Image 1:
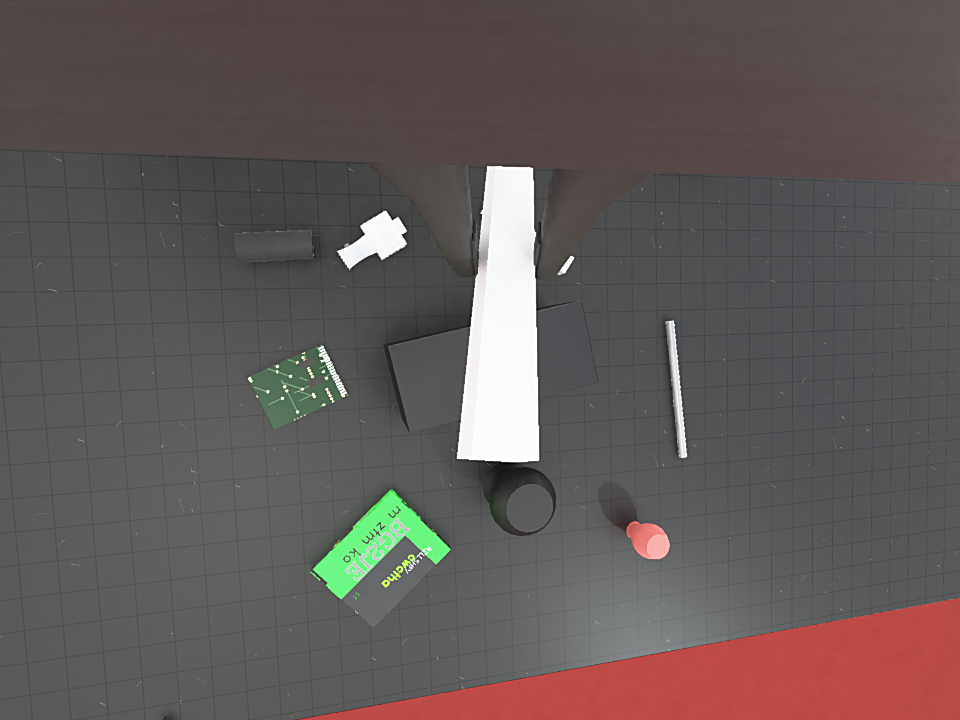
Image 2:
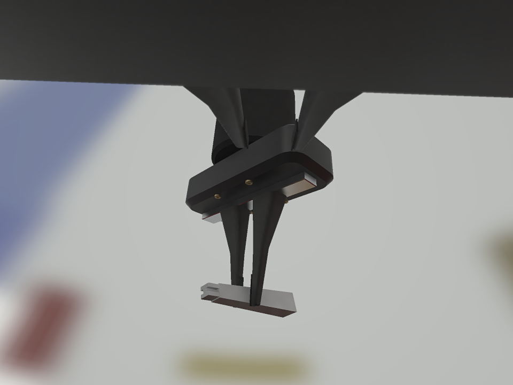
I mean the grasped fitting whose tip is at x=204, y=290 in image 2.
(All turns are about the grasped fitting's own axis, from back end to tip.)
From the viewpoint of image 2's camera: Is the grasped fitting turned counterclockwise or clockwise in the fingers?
counterclockwise

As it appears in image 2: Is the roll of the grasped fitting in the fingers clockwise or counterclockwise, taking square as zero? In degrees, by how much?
counterclockwise, 15 degrees

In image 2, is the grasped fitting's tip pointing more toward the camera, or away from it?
toward

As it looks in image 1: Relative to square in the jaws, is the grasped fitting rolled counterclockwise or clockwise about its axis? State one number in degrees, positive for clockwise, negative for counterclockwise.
15
